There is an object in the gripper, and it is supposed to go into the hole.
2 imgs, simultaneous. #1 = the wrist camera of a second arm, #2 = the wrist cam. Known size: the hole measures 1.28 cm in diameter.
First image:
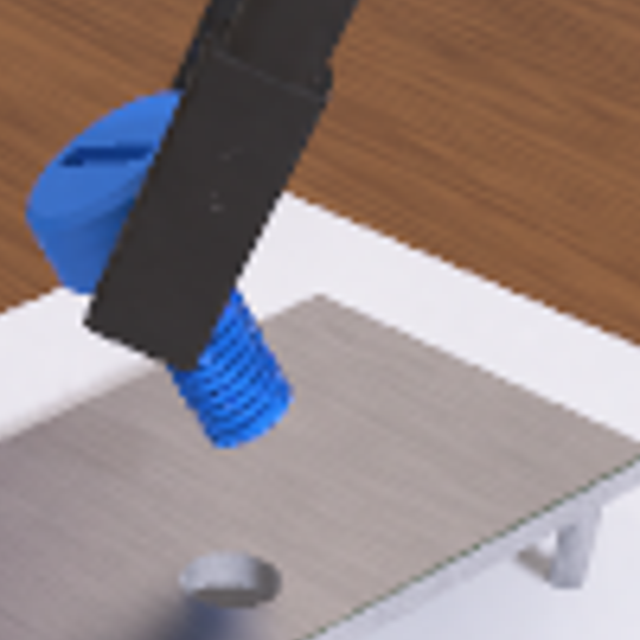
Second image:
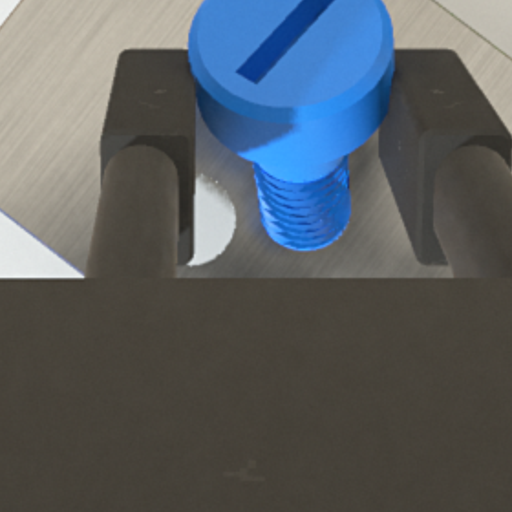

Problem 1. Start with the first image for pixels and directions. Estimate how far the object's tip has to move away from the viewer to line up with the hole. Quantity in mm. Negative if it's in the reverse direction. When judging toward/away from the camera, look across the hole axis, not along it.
-15.2
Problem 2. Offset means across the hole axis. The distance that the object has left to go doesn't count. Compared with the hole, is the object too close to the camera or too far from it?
Too far
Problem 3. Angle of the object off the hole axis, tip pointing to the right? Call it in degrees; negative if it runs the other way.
32.0
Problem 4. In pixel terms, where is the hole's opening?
x=231, y=580
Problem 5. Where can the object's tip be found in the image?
x=250, y=417
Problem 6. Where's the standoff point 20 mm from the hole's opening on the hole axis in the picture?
x=252, y=431
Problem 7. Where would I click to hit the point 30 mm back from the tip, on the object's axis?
x=140, y=216
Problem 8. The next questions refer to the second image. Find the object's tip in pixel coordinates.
x=305, y=212
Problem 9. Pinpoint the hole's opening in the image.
x=189, y=219
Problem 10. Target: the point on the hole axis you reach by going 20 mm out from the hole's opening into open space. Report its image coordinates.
x=188, y=222
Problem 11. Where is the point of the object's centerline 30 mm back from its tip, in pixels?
x=293, y=77
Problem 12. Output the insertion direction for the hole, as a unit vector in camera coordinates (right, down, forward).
[0.00, 0.09, 1.00]
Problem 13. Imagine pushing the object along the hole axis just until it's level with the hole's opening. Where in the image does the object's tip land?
x=298, y=211
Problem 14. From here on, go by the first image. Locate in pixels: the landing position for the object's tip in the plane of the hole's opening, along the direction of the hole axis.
x=236, y=516
